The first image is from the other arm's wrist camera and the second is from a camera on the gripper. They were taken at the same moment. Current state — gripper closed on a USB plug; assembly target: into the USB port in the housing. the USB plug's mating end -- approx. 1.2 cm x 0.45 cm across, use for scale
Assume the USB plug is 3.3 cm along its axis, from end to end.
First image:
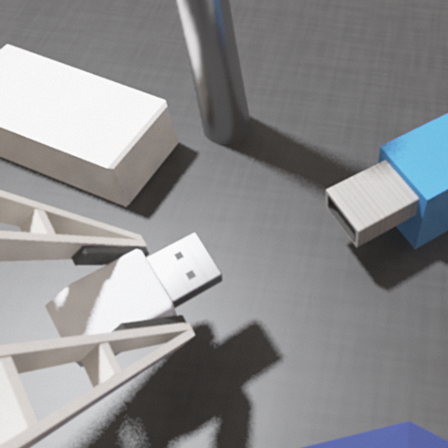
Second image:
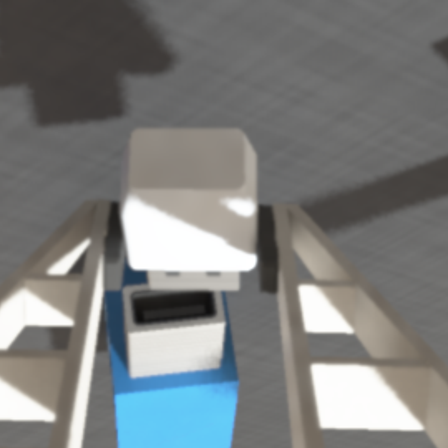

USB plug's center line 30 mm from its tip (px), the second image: [188, 170]
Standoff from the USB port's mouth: 34.8 mm
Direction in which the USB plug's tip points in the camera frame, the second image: [0.04, 0.54, 0.84]
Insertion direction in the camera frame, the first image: [0.83, -0.43, 0.36]
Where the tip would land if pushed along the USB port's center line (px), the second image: [189, 370]
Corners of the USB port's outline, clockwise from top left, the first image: [328, 196], [355, 230], [354, 241], [328, 207]
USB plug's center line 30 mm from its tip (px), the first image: [77, 328]
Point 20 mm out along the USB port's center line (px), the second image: [175, 249]

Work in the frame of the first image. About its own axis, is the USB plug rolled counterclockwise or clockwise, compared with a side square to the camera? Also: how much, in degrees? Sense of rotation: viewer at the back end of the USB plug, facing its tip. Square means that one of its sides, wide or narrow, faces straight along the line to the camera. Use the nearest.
Counterclockwise, 22°

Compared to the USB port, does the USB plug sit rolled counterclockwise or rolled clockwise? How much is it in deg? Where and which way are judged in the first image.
Clockwise, 8°

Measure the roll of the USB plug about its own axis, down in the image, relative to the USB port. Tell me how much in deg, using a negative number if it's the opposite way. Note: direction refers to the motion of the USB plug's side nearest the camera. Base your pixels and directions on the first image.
8

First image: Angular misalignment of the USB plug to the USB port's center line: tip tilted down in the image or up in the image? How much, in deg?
Up, 2°

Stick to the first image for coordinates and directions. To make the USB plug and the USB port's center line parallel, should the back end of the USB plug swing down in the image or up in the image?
Up
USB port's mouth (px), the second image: [173, 304]
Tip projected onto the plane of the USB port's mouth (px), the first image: [339, 190]
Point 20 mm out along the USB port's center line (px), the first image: [273, 254]
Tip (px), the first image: [209, 256]

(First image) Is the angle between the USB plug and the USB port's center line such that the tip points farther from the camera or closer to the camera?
Farther
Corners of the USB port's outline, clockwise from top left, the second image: [132, 294], [210, 285], [215, 315], [135, 324]
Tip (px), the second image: [194, 274]
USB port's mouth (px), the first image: [341, 218]

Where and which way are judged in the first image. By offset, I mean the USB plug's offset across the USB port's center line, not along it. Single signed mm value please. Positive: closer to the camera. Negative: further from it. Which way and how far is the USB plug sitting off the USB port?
9.0

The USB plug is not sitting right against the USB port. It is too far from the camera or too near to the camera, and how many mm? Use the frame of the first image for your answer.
Too near to the camera, by 9.0 mm.

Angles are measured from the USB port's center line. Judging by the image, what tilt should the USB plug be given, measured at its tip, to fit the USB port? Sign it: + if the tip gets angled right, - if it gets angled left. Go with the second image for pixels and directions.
-3°
